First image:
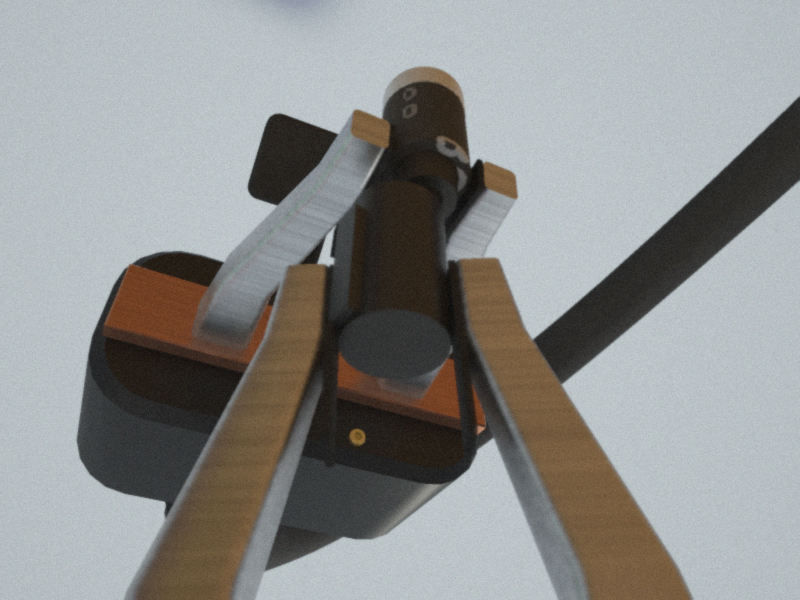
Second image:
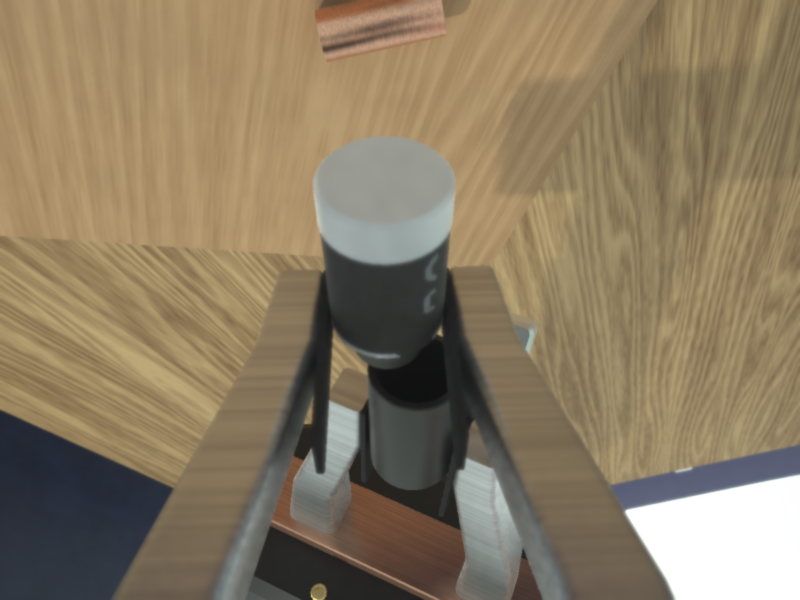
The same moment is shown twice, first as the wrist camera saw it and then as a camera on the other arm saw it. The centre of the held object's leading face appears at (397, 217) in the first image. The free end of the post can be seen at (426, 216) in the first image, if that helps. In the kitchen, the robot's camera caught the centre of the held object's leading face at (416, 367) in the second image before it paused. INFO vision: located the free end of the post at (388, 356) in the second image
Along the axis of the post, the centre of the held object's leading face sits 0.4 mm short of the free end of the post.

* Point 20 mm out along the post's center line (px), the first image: (428, 286)
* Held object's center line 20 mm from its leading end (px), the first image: (395, 290)
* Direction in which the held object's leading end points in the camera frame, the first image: [0.01, -0.74, 0.67]
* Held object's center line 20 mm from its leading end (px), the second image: (413, 421)
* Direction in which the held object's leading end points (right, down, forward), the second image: [0.01, -0.66, -0.75]
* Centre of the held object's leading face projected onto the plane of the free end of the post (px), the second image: (416, 366)
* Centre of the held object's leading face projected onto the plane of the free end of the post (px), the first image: (397, 216)
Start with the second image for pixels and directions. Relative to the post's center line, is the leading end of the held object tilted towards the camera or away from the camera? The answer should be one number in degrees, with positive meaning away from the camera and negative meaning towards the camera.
2
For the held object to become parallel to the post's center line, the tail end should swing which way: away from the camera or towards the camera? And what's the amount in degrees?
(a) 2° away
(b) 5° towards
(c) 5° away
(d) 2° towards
a
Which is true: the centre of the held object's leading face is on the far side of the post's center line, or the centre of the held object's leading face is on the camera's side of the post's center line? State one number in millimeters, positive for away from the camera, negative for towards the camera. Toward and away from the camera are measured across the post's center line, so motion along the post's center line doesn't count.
-2.3
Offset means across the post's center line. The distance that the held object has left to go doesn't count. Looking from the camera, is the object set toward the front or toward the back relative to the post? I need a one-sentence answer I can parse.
It is set toward the front.
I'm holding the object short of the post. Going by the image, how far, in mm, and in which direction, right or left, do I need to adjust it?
5.5 mm, left
